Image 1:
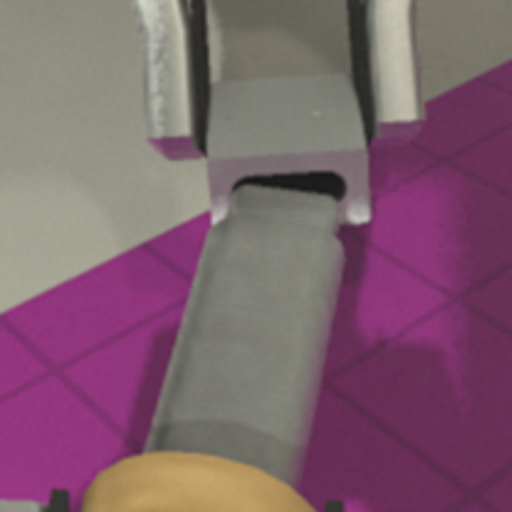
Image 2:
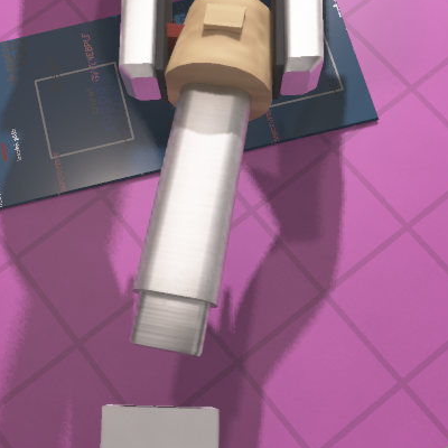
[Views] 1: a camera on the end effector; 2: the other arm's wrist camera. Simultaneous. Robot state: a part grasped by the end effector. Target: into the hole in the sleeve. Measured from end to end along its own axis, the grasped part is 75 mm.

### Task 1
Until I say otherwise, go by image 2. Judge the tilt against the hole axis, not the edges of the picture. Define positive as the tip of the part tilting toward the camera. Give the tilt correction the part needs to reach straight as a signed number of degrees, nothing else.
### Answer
-1.9

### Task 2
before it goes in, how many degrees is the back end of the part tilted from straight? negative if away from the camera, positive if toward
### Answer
-1.9°

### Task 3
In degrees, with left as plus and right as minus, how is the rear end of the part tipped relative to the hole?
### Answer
-9.9°

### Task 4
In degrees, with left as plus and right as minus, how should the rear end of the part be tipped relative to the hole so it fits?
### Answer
+9.9°

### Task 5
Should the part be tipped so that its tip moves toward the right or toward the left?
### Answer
Its tip should move toward the right.

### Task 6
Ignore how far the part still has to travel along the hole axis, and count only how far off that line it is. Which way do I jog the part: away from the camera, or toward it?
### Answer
away

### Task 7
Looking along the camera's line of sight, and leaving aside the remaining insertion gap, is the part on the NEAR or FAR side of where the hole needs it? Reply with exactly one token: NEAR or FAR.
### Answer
NEAR

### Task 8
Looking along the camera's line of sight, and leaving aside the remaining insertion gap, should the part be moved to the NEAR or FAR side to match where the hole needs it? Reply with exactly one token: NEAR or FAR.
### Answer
FAR
